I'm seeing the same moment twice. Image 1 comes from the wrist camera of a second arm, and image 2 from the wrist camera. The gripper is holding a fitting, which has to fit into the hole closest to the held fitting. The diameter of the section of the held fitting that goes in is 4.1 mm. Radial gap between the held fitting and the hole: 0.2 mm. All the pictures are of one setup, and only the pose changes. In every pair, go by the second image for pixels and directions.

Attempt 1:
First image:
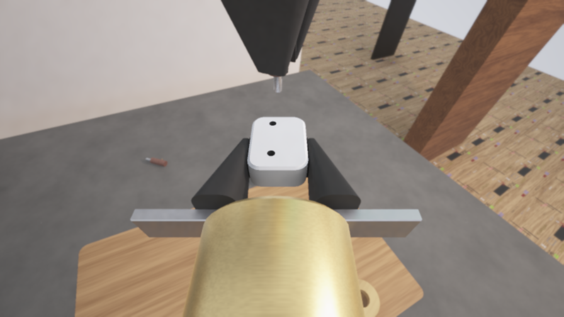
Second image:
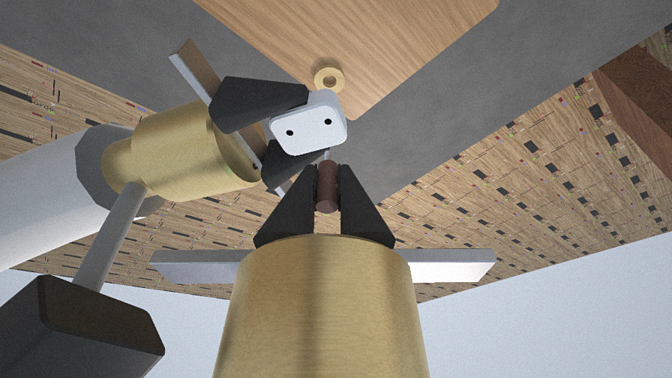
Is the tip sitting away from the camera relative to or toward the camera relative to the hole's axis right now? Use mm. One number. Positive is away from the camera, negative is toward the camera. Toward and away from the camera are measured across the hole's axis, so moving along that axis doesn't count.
3.7

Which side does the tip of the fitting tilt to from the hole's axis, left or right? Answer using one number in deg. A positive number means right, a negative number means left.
0

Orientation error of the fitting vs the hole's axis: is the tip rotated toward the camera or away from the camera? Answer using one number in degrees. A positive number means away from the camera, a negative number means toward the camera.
0

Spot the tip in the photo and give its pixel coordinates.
[328, 153]

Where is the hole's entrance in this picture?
[328, 121]

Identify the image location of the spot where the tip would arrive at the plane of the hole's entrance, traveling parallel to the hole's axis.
[328, 126]

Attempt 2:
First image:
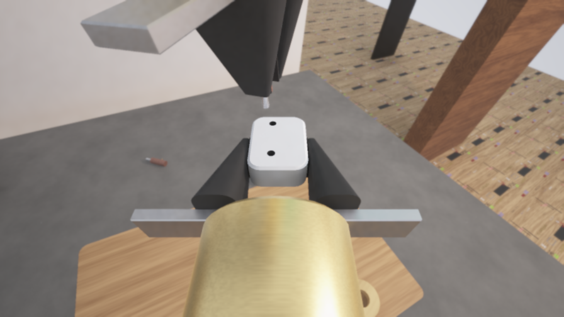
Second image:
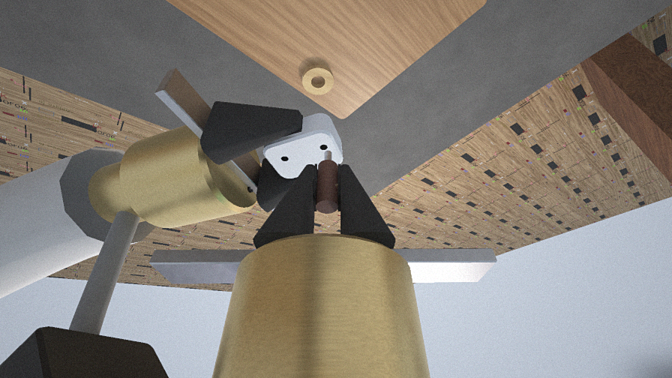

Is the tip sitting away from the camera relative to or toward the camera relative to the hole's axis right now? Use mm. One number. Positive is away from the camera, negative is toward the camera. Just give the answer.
-5.0

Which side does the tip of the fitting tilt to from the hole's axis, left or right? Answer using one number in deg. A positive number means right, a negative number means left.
3

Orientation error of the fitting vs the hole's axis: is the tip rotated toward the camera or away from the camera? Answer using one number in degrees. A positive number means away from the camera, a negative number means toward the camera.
3

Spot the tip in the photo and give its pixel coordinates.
[328, 153]

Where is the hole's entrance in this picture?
[323, 147]

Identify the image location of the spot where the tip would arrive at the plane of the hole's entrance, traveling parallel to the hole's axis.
[327, 140]

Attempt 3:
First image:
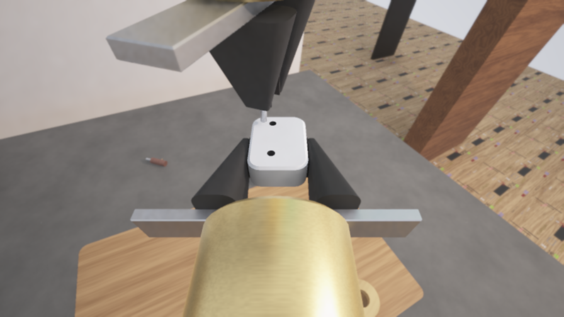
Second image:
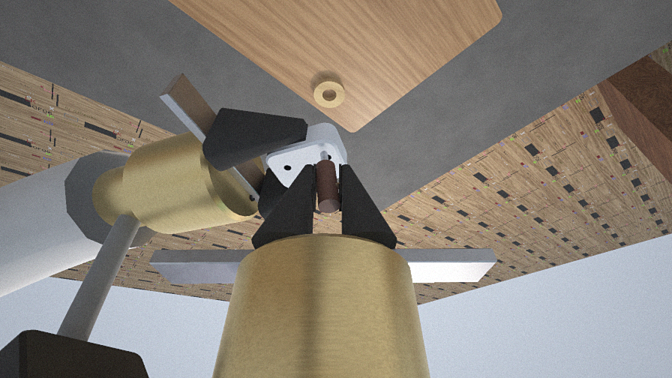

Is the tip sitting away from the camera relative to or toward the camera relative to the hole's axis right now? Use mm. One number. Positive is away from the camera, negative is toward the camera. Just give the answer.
-5.0

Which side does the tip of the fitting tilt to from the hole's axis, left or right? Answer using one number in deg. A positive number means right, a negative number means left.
-5

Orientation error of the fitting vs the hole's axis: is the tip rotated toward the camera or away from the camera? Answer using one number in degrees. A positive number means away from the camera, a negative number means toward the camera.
2

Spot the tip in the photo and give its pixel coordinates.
[323, 153]

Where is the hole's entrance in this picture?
[327, 157]

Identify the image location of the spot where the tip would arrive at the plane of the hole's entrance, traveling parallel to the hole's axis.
[324, 150]

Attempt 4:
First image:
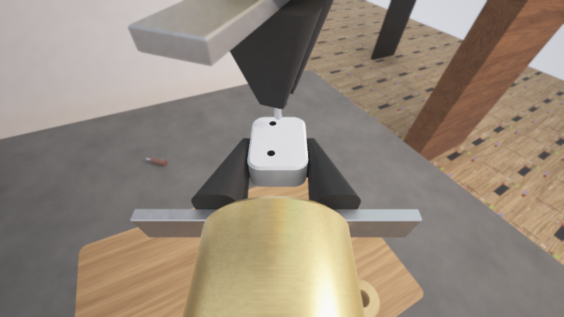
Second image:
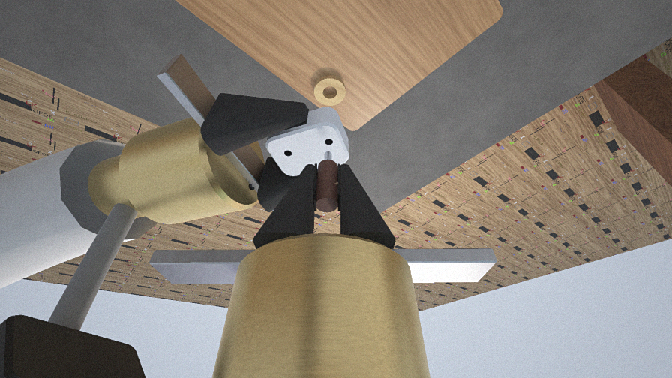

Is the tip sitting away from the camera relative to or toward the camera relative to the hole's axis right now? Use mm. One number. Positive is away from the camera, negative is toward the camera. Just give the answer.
3.8

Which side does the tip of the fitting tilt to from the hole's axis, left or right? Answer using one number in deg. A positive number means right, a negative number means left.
0

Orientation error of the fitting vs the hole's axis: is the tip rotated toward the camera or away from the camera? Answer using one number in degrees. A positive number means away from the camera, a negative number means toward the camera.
2

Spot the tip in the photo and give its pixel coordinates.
[328, 154]

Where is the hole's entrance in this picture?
[328, 142]

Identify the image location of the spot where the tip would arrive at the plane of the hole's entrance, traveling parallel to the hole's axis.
[328, 147]

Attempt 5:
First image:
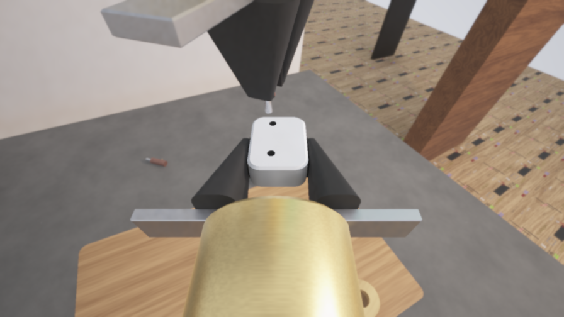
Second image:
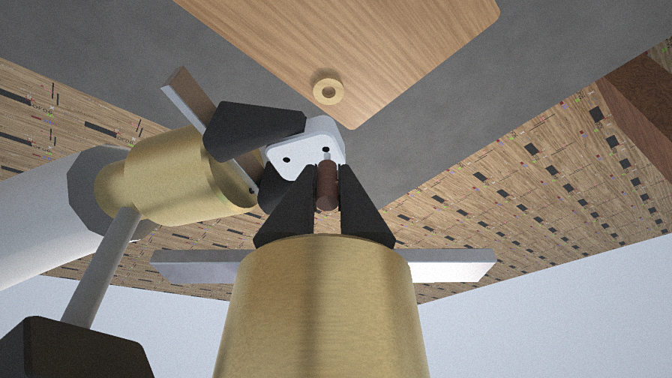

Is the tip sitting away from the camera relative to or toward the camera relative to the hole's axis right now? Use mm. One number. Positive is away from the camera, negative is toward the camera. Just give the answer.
-2.6

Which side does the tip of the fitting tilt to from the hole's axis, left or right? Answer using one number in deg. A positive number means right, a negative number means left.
-1

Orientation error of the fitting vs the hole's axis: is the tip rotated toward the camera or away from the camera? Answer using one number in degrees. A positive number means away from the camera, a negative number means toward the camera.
6

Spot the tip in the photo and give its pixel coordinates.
[327, 155]

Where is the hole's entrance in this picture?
[325, 149]

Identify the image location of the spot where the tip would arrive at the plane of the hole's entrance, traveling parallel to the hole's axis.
[327, 146]

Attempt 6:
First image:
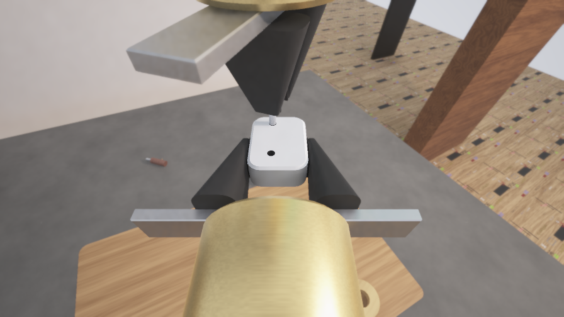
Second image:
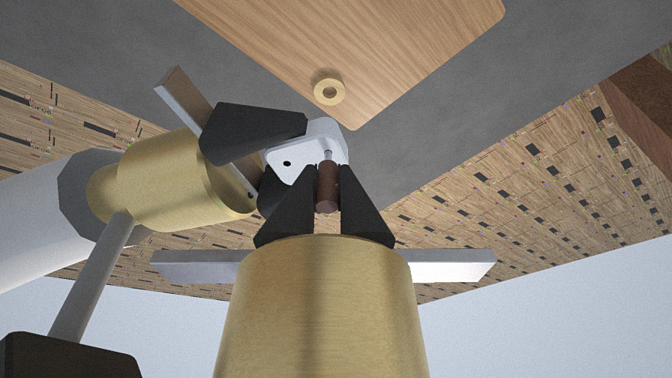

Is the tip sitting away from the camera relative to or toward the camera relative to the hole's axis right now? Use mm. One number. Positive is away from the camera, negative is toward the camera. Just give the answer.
0.0

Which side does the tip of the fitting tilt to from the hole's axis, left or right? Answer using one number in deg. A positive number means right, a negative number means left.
0

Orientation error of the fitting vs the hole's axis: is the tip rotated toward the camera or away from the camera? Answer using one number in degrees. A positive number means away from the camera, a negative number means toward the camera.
0

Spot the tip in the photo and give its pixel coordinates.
[328, 153]

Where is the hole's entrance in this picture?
[328, 152]

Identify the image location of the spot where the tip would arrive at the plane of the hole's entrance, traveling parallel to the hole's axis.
[328, 152]
